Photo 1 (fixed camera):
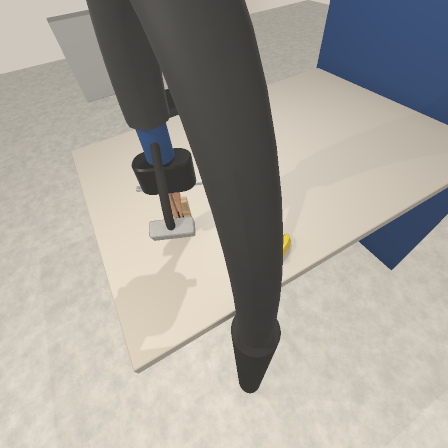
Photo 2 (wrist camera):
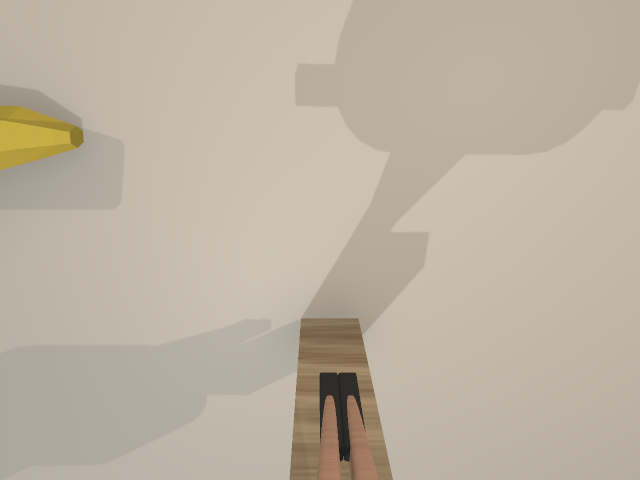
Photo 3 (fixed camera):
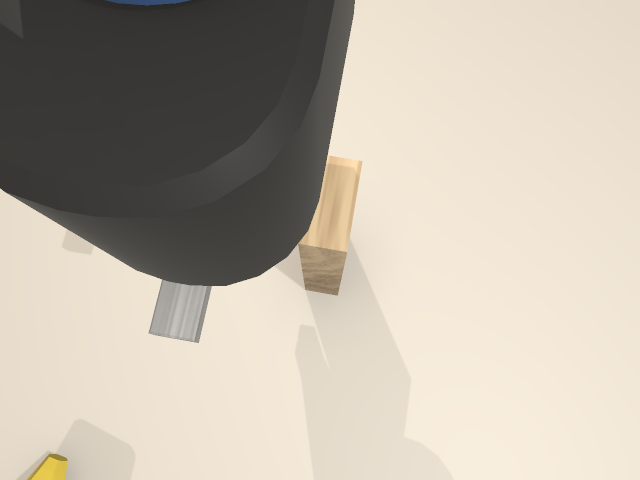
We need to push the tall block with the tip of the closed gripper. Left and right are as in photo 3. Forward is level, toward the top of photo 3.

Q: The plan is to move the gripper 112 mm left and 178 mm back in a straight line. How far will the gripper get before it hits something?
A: All the way
